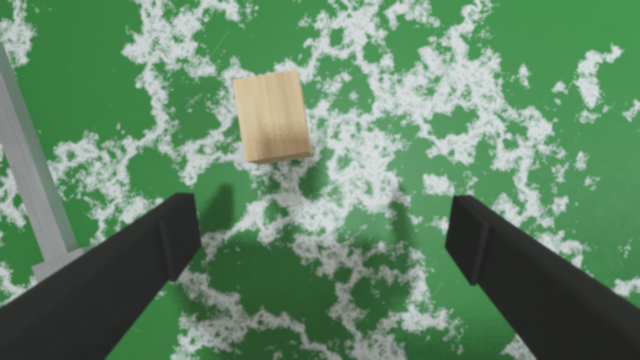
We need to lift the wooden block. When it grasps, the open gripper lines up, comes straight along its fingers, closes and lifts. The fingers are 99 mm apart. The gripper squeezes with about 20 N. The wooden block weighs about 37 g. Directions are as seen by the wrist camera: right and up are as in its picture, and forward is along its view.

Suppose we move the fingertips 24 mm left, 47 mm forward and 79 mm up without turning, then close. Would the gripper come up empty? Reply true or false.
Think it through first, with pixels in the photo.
Open fingertips: (190, 66) and (368, 66)
Their height above the table: 36 mm
Way in: clear.
The fingers overlap it by 5 mm from their tips.
Width at the pads: 35 mm
Once gripped, the pads press on it head-on.
Weight: about 37 g
Center of mass: (276, 122)
The pads can hold that.
Answer: false
